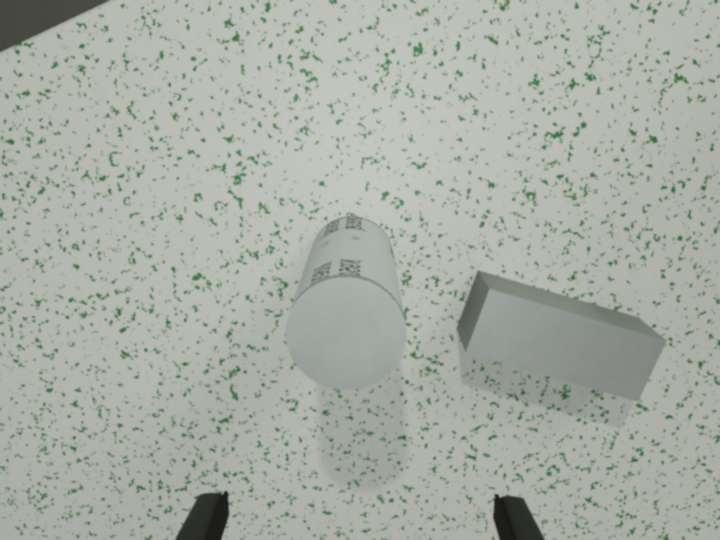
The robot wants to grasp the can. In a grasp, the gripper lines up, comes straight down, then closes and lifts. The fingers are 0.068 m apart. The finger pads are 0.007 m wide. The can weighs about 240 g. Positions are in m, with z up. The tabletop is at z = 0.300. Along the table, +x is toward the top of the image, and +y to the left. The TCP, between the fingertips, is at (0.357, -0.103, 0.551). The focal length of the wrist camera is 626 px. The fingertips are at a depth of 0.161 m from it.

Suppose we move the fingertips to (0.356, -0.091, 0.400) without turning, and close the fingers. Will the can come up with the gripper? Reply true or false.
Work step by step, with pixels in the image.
Open fingertips: (268, 308) and (407, 309)
Their height above the table: 0.100 m
Way in: clear.
The fingers overlap it by 0.034 m from their tips.
Width at the pads: 0.053 m
Once gripped, the pads press on it head-on.
Weight: about 240 g
Center of mass: (349, 288), 0.001 m horizontally from the middle of where it's gripped
The pads can hold that.
Answer: true
